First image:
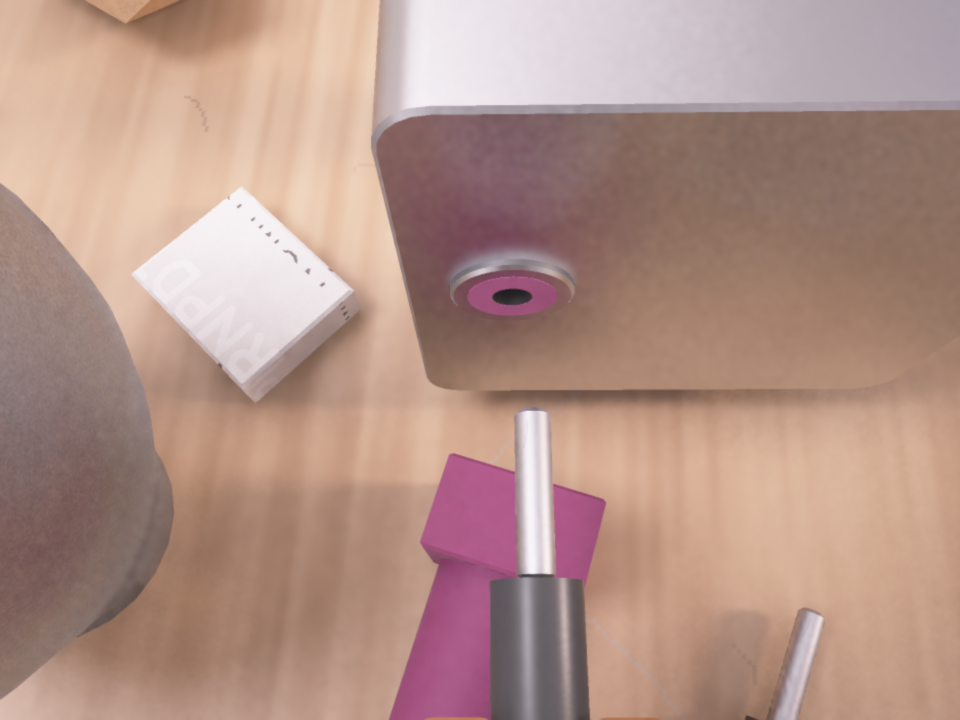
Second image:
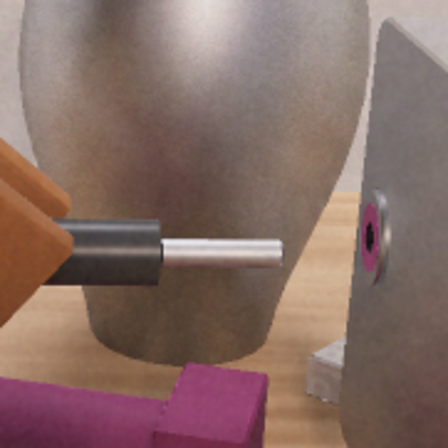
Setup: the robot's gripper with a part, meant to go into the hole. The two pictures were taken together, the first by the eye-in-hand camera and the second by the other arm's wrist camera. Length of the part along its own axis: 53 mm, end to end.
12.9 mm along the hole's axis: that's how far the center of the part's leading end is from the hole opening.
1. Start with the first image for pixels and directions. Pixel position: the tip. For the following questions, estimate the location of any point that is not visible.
[532, 410]

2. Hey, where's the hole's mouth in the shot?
[512, 297]

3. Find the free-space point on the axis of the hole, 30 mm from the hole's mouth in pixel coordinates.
[516, 570]

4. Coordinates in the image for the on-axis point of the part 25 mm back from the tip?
[538, 655]

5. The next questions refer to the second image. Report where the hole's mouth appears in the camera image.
[369, 237]

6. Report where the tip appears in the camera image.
[283, 254]

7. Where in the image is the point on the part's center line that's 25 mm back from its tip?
[108, 252]

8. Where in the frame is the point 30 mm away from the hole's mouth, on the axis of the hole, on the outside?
[163, 235]

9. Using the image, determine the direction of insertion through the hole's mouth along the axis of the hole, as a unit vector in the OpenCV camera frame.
[0.99, 0.01, 0.10]

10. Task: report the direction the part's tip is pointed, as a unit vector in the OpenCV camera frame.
[0.99, 0.01, 0.10]

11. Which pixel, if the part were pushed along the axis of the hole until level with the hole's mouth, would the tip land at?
[371, 254]

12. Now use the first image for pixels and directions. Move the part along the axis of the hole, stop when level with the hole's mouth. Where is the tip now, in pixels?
[529, 303]

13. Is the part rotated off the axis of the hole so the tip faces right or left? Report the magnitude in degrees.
0 degrees

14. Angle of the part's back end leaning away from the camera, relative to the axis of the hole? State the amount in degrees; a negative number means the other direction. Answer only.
0

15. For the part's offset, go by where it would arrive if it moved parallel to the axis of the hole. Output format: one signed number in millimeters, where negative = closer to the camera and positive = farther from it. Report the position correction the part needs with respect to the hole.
-1.9

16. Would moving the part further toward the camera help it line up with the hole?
Yes
